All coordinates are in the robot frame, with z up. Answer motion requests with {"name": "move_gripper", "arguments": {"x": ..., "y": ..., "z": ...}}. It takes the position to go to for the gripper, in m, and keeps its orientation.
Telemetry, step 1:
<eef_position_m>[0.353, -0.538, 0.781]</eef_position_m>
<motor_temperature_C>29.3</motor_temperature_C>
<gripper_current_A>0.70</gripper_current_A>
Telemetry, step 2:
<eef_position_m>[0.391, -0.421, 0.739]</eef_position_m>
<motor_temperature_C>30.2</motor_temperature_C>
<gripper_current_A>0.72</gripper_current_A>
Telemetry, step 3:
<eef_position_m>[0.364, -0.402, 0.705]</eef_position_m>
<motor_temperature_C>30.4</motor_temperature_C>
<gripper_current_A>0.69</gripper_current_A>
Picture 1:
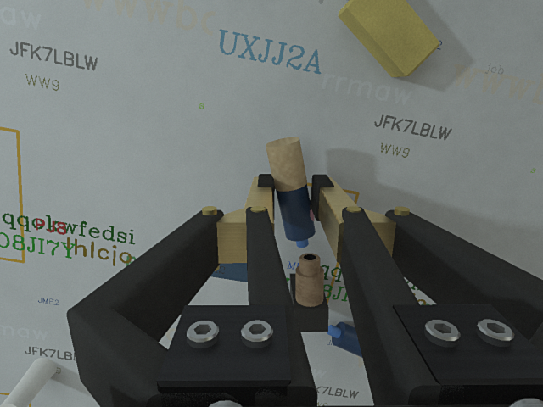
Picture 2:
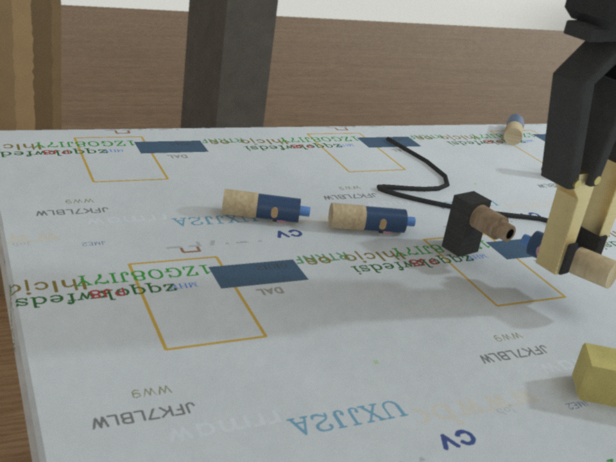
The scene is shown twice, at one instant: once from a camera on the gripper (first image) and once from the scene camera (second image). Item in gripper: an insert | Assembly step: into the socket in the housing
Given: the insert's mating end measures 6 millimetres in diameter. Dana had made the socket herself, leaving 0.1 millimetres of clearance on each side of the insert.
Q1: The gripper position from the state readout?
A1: [0.364, -0.402, 0.705]
